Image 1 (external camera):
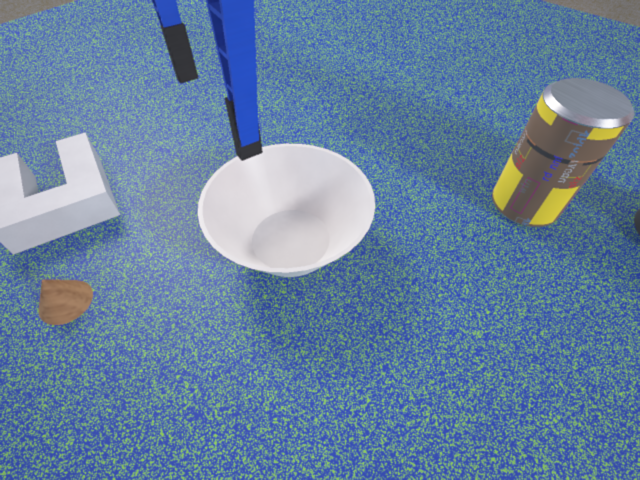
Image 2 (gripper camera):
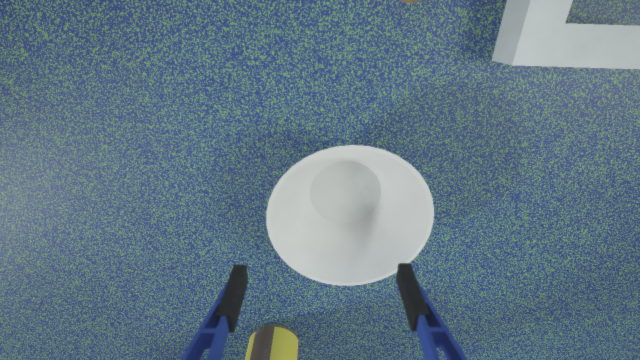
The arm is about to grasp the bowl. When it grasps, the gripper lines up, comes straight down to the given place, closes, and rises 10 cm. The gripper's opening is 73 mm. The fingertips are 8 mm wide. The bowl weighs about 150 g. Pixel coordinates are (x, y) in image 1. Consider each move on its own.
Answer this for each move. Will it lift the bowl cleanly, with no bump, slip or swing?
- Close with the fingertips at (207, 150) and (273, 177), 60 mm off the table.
No.
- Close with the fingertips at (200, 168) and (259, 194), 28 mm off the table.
No.
